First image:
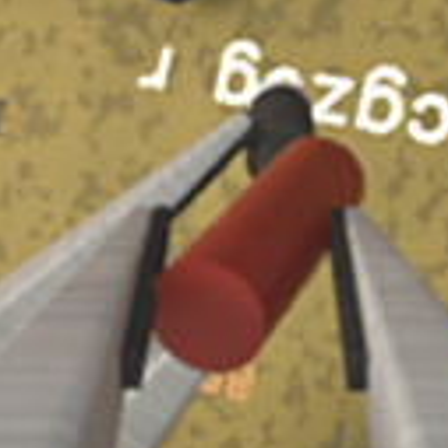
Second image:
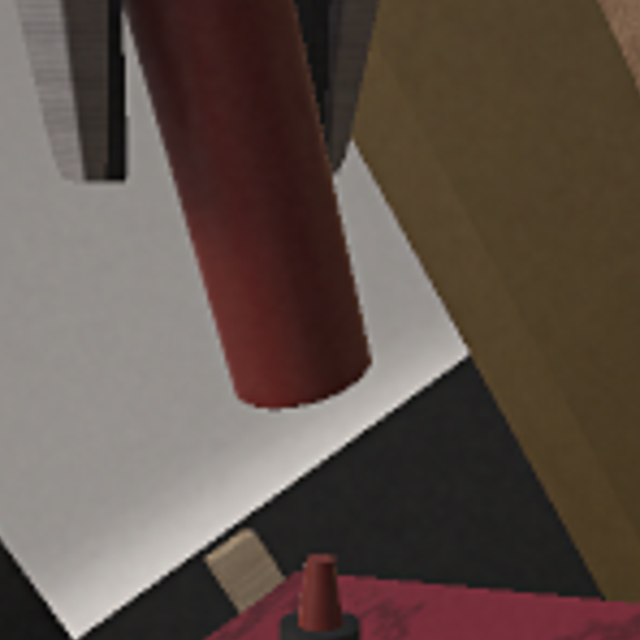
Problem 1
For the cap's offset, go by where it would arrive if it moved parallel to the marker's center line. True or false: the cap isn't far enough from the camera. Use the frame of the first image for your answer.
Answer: True

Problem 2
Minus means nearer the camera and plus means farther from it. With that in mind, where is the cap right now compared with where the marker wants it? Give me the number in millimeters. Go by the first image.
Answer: -8.0 mm

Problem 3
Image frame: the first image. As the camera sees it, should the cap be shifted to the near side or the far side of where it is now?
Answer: the far side

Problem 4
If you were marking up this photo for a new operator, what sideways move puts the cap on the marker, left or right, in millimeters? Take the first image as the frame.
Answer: Left, 6.0 mm

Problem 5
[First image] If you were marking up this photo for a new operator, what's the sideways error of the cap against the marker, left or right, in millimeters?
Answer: Right, 6.0 mm

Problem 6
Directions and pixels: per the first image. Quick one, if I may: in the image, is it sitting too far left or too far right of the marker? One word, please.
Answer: right

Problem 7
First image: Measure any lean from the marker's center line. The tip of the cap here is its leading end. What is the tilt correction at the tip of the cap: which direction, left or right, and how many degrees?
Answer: Left, 19°

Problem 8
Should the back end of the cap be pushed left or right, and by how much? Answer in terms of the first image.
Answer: Right, 19°

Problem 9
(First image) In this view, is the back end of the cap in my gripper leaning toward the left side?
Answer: Yes
